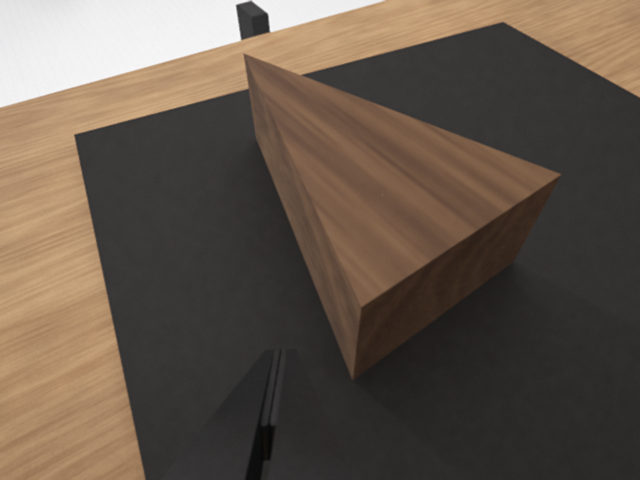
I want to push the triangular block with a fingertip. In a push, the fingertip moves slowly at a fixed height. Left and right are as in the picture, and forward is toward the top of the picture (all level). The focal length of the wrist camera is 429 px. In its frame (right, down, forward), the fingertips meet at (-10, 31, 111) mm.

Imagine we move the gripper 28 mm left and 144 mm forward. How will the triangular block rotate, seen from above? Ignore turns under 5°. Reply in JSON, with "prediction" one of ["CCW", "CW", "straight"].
{"prediction": "straight"}

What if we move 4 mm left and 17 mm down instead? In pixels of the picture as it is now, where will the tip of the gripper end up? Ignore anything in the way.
(271, 386)

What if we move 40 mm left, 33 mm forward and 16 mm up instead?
(141, 226)

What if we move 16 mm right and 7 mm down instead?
(344, 372)
